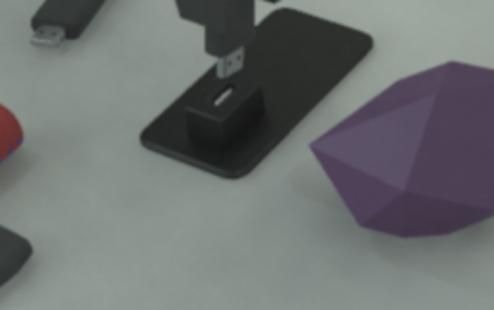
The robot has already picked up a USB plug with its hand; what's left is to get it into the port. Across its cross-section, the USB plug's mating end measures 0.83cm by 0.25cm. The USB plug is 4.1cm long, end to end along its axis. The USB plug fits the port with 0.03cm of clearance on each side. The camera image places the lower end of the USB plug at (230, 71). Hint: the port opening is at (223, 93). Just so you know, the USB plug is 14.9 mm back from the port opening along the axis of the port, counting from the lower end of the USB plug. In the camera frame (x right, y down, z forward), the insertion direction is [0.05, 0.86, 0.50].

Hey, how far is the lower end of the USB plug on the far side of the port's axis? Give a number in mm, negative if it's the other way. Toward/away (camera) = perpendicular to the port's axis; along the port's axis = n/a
-11.1

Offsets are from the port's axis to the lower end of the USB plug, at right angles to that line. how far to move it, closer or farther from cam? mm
farther, 11.1 mm

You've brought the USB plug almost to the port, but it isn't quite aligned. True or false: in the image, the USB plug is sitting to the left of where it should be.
False

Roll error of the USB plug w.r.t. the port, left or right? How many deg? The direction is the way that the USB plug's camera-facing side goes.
left, 1.9°

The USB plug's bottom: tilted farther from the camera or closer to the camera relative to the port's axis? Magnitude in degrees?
closer, 8.3°
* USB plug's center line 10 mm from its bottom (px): (230, 33)
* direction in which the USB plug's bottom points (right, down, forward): [-0.03, 0.93, 0.36]
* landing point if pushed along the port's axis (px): (235, 120)
